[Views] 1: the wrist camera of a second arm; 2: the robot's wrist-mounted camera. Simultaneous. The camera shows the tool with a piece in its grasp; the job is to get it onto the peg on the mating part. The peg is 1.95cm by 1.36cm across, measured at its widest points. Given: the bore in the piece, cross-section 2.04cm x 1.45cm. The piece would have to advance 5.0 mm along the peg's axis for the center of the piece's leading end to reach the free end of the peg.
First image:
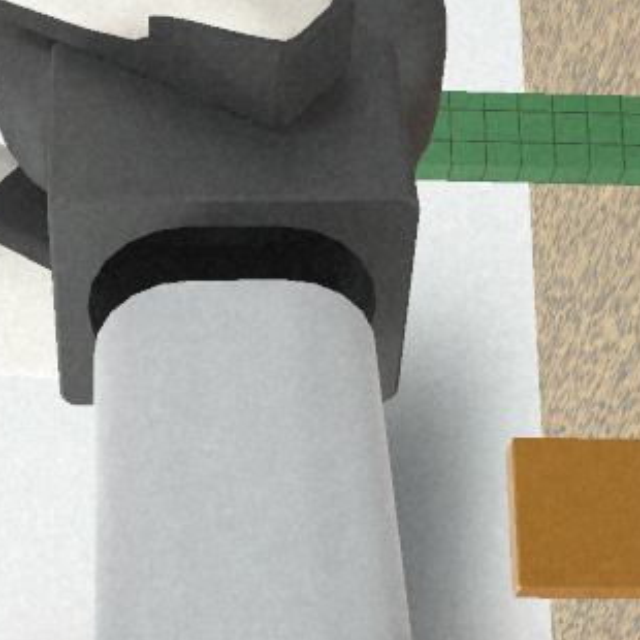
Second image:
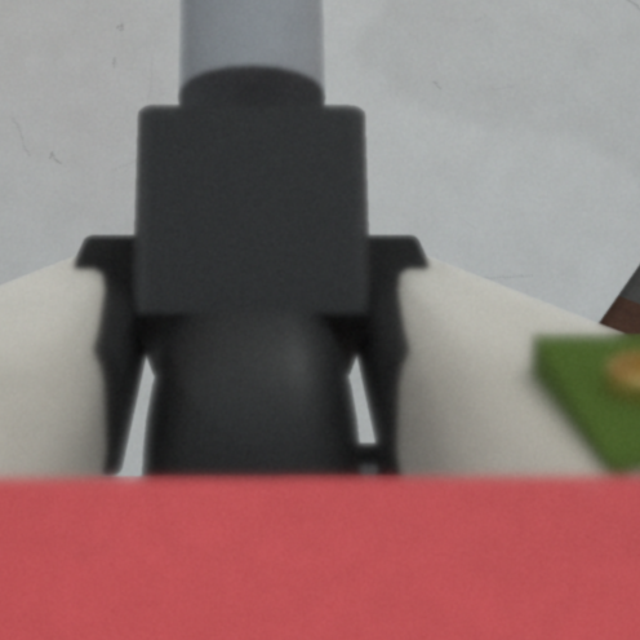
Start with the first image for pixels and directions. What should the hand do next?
It's lined up and straight, so push it straight on.
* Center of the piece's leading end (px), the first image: [232, 308]
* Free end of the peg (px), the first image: [235, 356]
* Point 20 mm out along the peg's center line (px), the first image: [224, 173]
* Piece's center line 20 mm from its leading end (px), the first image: [221, 132]
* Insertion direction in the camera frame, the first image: [0.05, 0.80, -0.59]
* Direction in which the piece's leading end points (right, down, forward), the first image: [0.05, 0.80, -0.59]
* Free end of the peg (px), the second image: [251, 111]
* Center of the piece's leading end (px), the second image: [251, 160]
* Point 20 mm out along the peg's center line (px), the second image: [251, 315]
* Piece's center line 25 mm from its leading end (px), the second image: [251, 426]
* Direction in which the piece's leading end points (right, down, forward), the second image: [-0.01, -0.95, 0.30]
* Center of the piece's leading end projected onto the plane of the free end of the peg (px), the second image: [251, 111]
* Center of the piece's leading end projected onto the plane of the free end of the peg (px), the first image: [235, 356]
